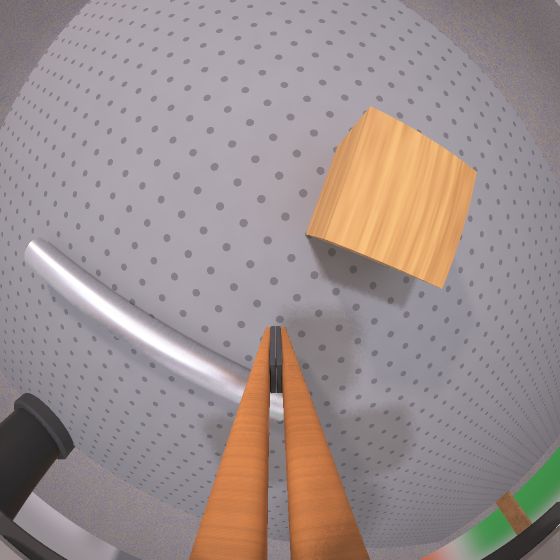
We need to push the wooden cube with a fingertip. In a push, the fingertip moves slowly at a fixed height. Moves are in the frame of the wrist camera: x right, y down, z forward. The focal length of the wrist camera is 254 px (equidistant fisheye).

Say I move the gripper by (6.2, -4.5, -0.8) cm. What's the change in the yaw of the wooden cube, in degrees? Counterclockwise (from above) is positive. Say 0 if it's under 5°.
23
